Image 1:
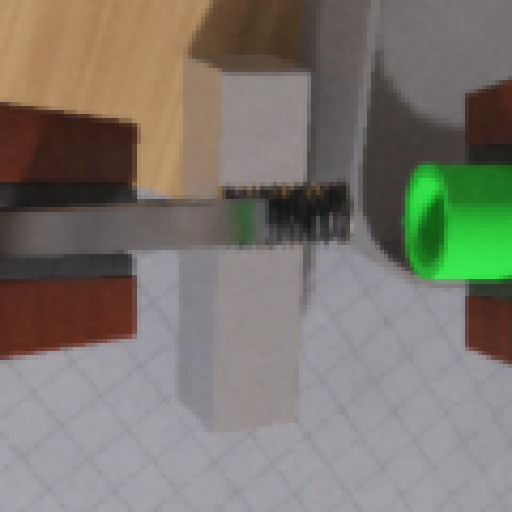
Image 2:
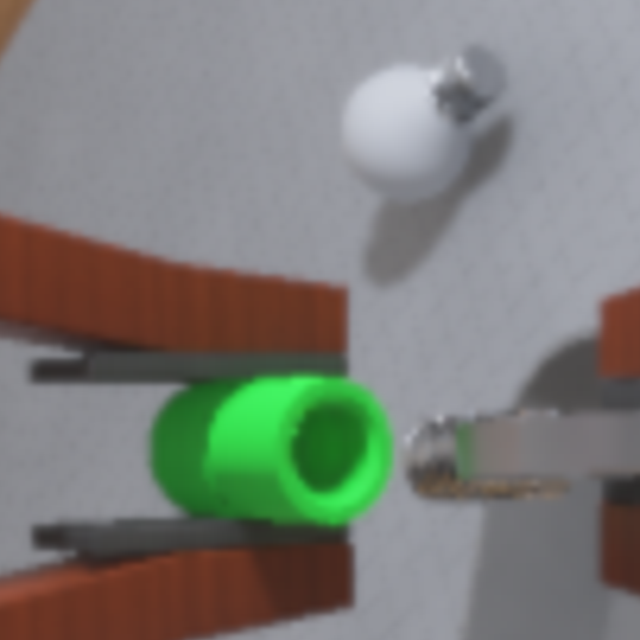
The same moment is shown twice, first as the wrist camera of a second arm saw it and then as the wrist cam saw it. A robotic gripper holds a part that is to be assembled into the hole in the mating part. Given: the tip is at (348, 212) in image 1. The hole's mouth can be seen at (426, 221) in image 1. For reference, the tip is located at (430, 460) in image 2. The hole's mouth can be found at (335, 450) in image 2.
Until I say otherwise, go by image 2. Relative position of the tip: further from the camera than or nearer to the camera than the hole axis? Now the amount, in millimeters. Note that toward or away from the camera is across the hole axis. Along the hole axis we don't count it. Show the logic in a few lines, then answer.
Image 2: tip at (430, 460), hole at (335, 450)
Image 1: tip at (348, 212), hole at (426, 221)
Let g be the gap along the axis, d the offset away from image 2's camera, and s the offset downward in image 2
s ≈ 0.8 mm
In image 2 it looks 8.8 mm out along the axis: 0.58 g + 0.81 d = 8.8
In image 1 it looks 9.2 mm out along the axis: 0.92 g + 0.39 d - 0.02 s = 9.2
Solving: g = 7.8 mm, d = 5.3 mm
Answer: Further, 5.3 mm

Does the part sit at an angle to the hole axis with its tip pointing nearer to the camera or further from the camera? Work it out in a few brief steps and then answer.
If it were straight, the part would be seen about 38° from end-on
It's seen about 46° from end-on
Its back end leans 46 - 38 = 8° further from the camera, so its tip points nearer to the camera
Answer: Nearer
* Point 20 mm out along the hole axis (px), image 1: (260, 221)
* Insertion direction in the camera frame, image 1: [0.91, 0.00, 0.41]
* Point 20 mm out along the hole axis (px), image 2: (469, 452)
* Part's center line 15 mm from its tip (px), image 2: (551, 453)
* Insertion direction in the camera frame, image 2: [-0.65, 0.01, 0.76]
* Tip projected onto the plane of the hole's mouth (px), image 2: (380, 459)
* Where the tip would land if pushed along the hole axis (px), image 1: (409, 213)
